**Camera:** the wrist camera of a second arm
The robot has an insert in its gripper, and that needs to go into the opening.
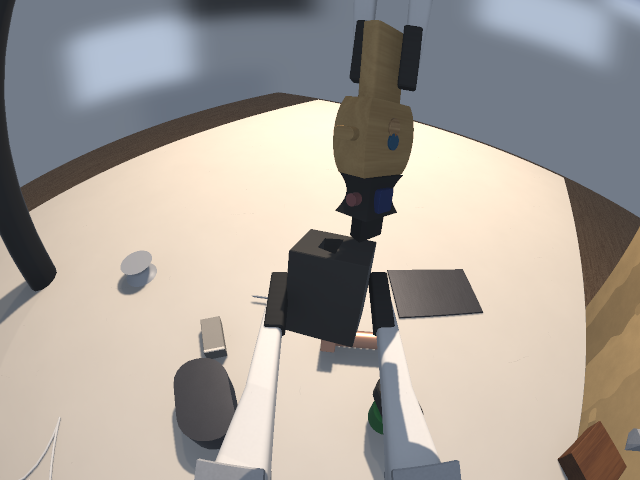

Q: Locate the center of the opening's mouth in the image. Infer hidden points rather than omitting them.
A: (330, 244)
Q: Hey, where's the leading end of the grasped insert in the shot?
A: (363, 236)
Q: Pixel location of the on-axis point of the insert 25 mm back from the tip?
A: (372, 166)
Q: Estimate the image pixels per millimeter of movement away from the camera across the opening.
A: 1.2
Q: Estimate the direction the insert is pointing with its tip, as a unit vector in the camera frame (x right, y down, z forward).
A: [-0.07, 0.92, 0.40]
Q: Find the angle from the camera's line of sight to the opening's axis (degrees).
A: 67
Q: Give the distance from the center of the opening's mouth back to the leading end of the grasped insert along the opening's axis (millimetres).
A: 2
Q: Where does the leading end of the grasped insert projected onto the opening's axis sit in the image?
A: (331, 240)
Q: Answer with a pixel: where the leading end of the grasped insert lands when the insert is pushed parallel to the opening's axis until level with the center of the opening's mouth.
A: (363, 240)
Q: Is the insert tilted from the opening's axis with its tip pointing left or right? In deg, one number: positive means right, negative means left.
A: 1
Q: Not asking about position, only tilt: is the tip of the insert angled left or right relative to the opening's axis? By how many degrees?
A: 1° right
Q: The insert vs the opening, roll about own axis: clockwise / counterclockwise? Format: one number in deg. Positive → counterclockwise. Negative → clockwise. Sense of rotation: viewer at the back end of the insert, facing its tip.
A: -30
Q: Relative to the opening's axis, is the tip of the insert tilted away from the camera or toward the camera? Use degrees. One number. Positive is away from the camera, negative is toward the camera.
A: 2
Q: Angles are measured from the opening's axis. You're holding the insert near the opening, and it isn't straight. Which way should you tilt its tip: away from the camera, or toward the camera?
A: toward
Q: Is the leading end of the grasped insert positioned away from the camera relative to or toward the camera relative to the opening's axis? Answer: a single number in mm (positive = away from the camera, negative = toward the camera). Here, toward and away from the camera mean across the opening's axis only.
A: 8
